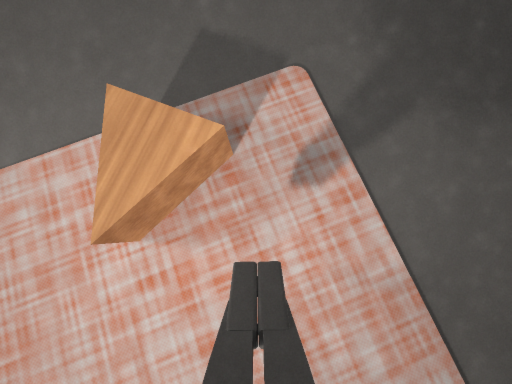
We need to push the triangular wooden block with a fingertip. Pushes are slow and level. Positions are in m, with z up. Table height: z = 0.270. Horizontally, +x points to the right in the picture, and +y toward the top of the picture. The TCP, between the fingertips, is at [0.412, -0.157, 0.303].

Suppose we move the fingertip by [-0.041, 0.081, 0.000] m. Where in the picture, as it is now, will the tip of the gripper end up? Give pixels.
[178, 106]

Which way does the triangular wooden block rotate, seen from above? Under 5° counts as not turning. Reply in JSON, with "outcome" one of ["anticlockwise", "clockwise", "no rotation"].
{"outcome": "anticlockwise"}
